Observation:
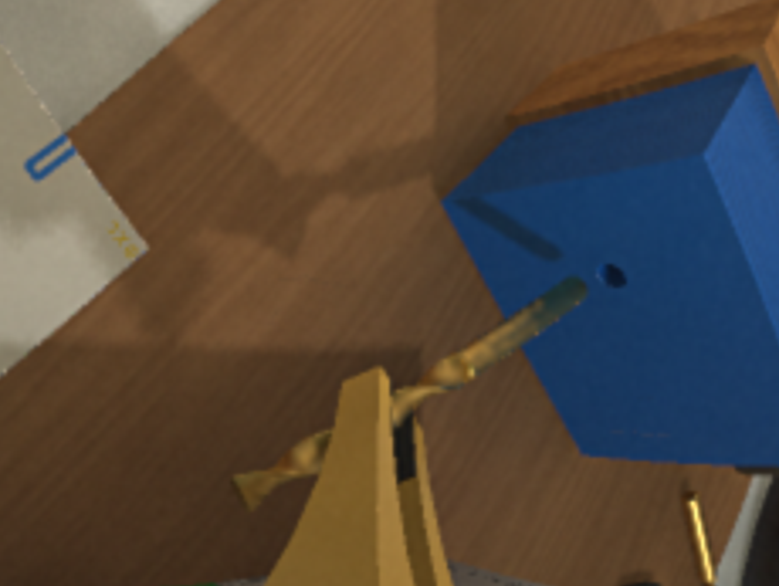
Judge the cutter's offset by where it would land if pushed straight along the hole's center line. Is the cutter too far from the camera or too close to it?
Too far from the camera, by 3 mm.

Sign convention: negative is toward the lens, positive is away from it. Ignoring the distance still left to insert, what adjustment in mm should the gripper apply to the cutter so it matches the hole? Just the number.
-3

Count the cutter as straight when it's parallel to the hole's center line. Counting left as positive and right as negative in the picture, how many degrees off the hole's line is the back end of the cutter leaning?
11°

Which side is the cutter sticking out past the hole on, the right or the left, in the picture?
left

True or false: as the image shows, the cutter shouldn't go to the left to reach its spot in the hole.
True

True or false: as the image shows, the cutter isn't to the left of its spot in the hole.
False

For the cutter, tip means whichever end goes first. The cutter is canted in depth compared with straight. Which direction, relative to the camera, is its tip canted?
Away from the camera
